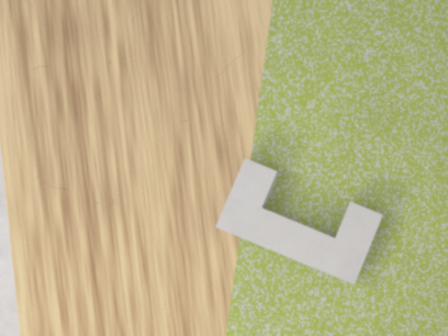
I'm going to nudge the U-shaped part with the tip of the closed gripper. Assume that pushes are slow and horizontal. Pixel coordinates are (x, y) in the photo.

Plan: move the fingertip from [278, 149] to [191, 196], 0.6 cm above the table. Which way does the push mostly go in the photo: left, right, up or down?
left

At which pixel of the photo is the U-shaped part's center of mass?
[297, 227]

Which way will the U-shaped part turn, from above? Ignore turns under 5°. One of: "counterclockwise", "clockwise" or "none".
counterclockwise
